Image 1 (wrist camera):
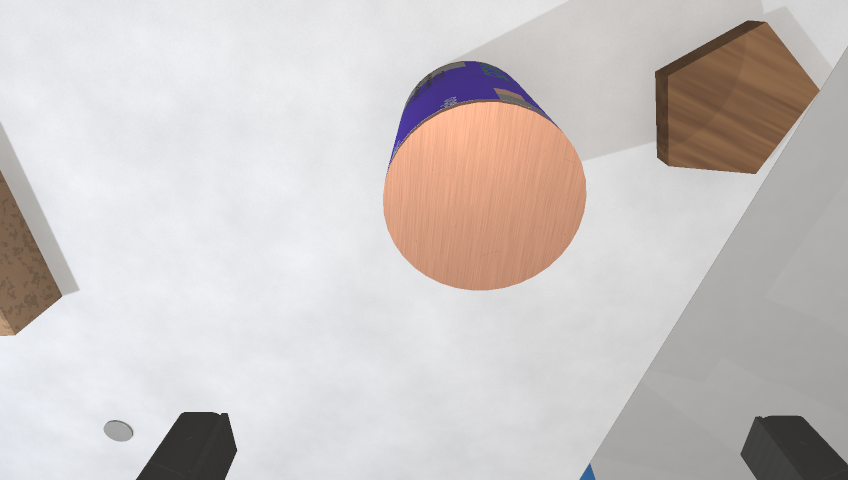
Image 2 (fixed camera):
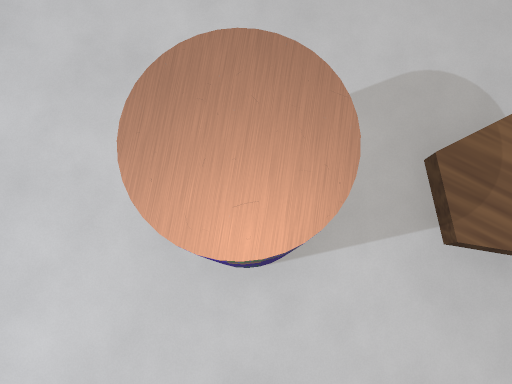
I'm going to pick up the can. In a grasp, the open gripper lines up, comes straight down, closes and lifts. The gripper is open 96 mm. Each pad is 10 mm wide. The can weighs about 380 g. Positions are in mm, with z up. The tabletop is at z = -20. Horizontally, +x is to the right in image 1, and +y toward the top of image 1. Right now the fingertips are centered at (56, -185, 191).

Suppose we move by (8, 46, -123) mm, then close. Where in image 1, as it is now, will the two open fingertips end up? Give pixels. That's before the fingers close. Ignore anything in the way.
(355, 79) and (616, 77)

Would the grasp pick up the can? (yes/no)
no

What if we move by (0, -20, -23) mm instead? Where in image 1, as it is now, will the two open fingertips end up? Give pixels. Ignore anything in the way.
(280, 414) and (669, 416)
